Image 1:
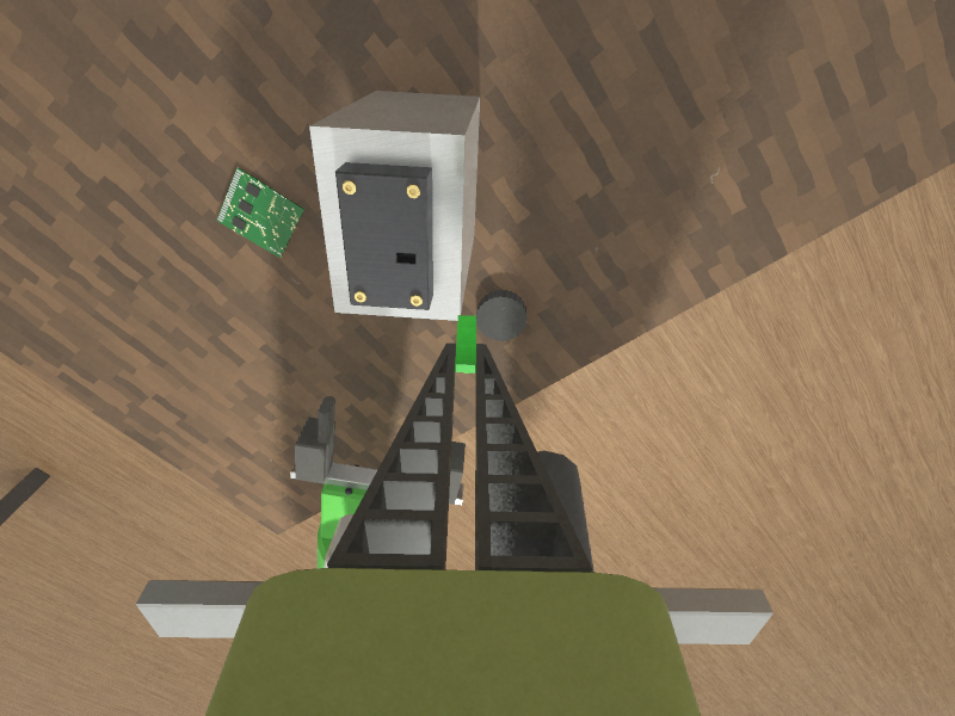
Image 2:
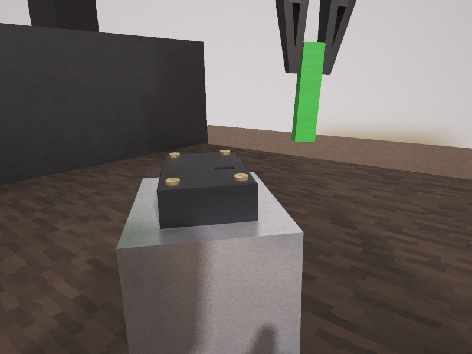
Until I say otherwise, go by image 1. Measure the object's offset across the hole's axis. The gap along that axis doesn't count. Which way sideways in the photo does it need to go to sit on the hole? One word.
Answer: left
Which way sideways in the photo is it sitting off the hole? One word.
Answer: right
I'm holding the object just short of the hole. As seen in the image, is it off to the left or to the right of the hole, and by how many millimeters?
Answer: To the right, 32.0 mm
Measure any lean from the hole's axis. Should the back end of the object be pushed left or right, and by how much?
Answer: Left, 3.8°
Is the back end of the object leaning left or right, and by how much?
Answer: Right, 3.8°
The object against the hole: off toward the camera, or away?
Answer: away
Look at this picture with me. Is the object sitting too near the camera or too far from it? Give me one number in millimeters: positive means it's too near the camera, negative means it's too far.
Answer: -12.9 mm
